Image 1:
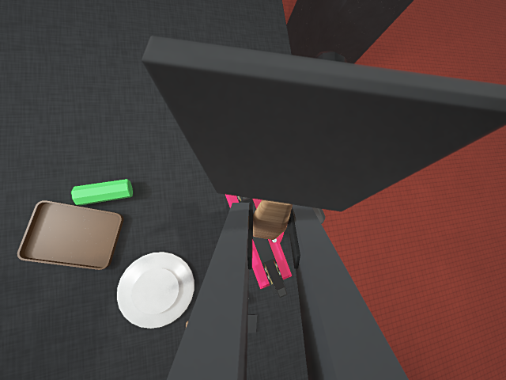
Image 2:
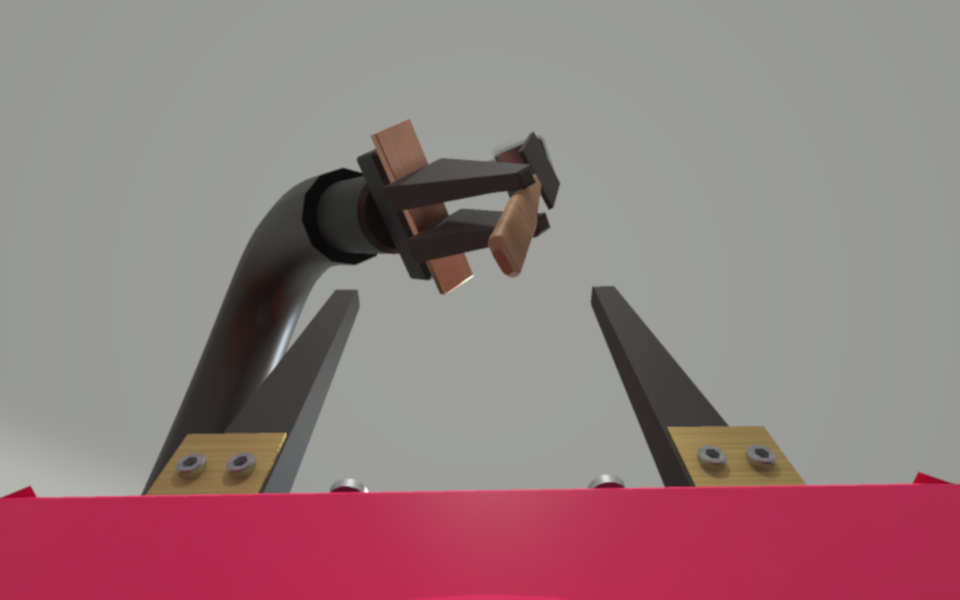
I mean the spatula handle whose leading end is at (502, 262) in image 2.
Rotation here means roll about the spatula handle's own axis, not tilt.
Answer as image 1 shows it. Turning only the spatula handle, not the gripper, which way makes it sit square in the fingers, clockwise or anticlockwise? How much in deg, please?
anticlockwise, 9°
